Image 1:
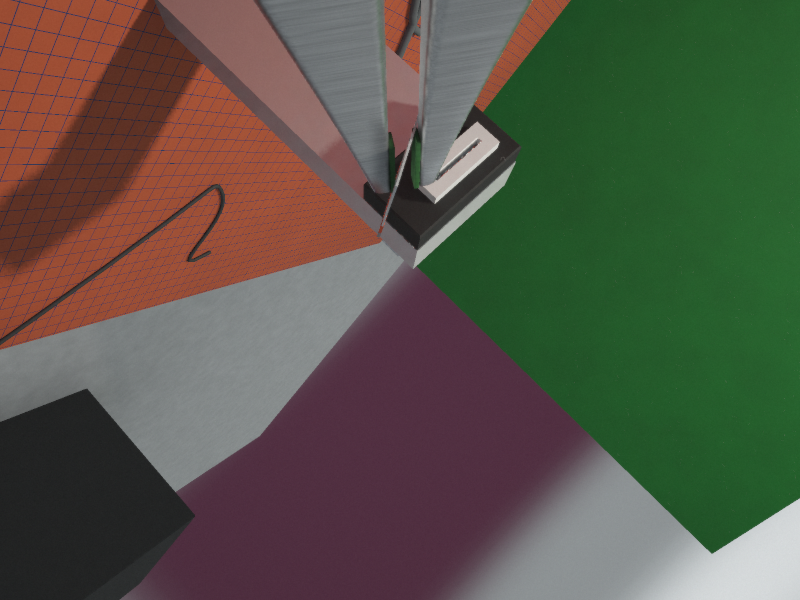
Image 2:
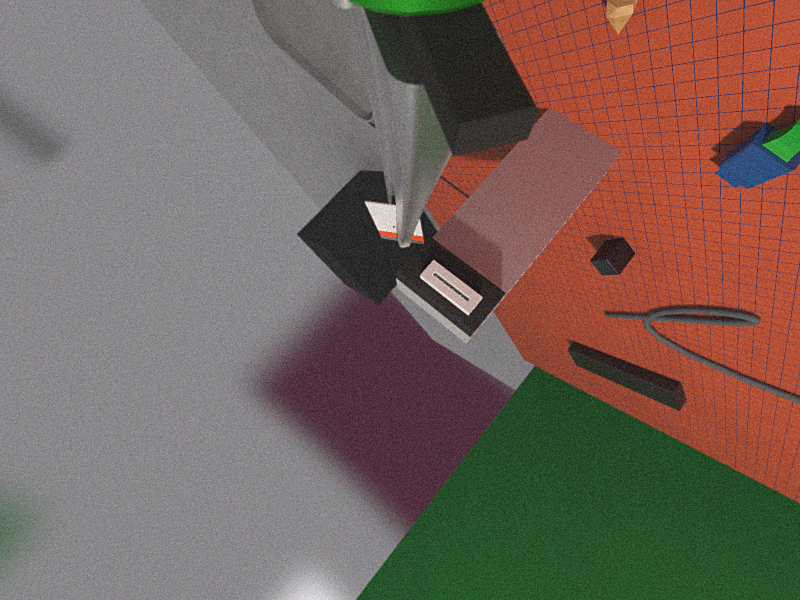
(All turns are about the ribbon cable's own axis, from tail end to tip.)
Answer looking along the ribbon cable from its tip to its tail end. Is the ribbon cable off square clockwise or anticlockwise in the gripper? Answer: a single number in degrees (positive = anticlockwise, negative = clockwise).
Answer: +28
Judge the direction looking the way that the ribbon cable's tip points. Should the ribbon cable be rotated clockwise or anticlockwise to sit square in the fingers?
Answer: anticlockwise
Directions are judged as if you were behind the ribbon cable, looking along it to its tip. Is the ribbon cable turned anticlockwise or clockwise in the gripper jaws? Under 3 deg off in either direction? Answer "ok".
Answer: clockwise
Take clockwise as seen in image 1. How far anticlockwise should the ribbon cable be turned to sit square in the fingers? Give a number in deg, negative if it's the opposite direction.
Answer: +28
